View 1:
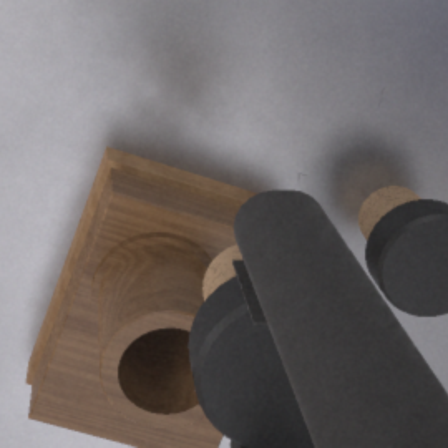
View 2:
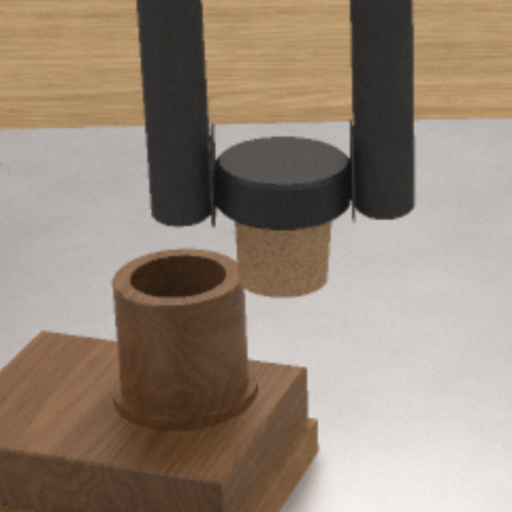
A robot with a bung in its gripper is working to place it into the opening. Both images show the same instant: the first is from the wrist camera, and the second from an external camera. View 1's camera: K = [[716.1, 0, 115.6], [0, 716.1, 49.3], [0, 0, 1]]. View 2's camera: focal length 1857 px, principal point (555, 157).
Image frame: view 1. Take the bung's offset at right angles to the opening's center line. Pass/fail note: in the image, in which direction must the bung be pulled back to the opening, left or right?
Left

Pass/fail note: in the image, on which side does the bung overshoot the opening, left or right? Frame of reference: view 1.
Right

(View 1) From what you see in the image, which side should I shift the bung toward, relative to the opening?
The left

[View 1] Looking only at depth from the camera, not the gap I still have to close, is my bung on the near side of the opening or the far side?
It's on the near side.

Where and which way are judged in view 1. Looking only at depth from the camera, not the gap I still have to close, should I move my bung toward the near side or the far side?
Toward the far side.

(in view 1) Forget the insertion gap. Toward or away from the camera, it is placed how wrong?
Too much toward the camera

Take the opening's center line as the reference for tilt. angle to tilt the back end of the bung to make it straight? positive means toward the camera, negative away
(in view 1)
-2°

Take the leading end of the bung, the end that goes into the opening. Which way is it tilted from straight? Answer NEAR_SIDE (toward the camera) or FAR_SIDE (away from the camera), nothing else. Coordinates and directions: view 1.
FAR_SIDE
